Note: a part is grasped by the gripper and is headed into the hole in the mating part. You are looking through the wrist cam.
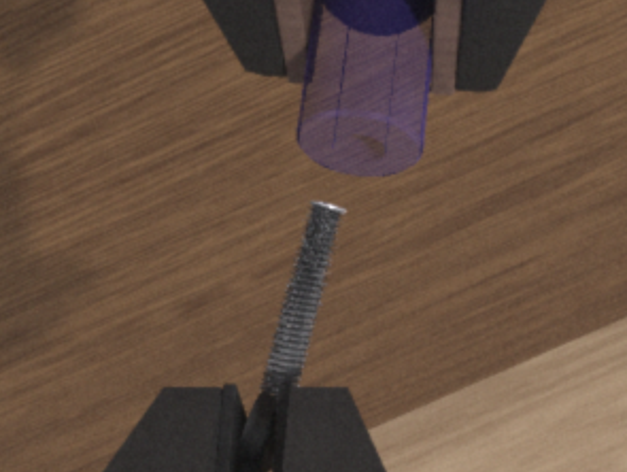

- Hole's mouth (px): [359, 148]
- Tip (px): [327, 204]
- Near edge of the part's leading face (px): [326, 203]
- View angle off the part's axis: 88°
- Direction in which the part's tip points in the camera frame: [0.27, -0.96, -0.13]
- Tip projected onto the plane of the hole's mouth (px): [329, 192]
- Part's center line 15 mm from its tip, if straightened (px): [308, 352]
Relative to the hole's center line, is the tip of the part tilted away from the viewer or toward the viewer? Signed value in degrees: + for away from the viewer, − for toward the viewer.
-24
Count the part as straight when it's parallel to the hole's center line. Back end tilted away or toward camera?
away
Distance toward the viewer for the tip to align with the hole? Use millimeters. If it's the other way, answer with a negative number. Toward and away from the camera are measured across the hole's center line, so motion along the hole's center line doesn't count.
9
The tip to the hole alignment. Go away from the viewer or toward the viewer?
Toward
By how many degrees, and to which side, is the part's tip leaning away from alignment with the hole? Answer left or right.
8 degrees, right
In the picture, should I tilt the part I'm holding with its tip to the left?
Yes
